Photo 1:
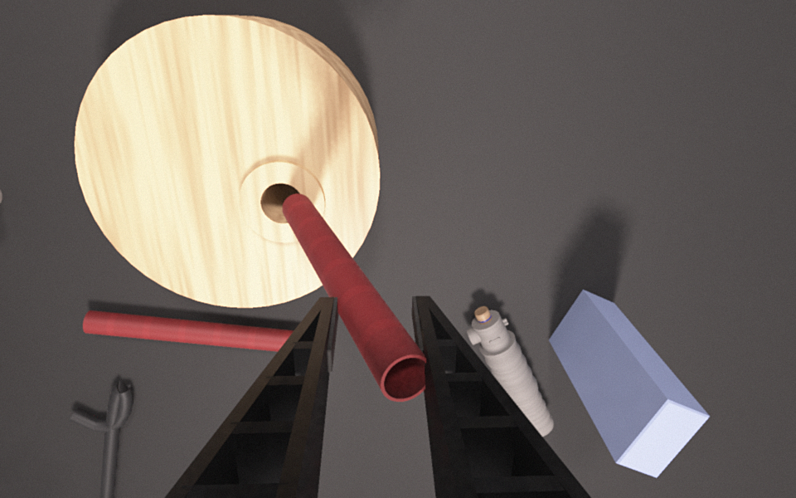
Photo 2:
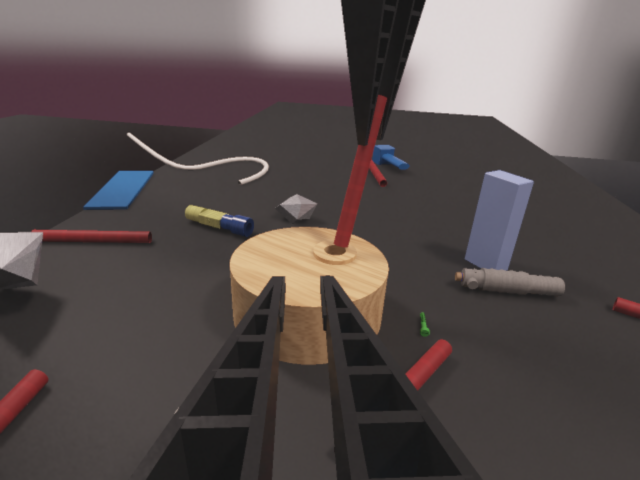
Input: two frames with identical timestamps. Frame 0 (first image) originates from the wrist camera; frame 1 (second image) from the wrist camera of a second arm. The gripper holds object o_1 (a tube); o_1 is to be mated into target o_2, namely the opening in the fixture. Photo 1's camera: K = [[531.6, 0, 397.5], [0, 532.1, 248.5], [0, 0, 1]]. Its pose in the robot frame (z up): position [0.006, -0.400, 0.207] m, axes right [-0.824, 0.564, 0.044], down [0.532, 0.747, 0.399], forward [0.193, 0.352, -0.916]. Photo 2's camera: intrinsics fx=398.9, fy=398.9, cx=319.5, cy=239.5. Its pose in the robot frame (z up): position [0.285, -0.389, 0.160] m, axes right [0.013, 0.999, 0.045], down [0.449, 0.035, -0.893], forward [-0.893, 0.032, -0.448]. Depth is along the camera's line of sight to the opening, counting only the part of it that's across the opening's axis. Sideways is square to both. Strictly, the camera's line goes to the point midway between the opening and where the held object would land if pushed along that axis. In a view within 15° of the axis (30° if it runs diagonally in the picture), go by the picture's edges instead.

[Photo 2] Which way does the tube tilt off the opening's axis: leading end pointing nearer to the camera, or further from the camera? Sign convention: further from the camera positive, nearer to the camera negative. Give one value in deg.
-16
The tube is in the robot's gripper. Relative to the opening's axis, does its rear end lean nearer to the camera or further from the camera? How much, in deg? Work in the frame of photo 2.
16 degrees further
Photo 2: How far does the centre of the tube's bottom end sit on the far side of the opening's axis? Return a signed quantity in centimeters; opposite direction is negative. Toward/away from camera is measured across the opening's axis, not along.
0.4
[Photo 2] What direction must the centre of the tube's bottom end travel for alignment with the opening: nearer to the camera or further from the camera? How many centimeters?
0.4 cm nearer
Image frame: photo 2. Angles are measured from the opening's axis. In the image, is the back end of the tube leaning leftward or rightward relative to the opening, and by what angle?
Rightward, 10°
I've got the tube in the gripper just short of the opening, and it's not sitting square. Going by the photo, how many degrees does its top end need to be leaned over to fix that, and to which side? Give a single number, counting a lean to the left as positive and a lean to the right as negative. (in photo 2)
10°
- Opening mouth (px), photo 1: (282, 203)
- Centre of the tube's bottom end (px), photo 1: (297, 208)
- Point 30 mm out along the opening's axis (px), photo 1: (264, 238)
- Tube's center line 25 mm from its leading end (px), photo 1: (315, 236)
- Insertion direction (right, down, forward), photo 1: [-0.04, -0.40, 0.92]
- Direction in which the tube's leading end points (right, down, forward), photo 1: [-0.37, -0.39, 0.85]
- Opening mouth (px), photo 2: (335, 250)
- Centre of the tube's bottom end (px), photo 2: (340, 245)
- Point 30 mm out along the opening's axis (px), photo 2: (338, 205)
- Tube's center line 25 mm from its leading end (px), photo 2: (350, 207)
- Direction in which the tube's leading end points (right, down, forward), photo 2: [-0.24, 0.95, 0.19]
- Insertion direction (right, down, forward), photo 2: [-0.05, 0.89, 0.45]
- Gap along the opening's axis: 0.2 cm
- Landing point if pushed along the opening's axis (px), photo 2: (340, 247)
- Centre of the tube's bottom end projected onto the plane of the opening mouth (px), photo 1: (298, 206)
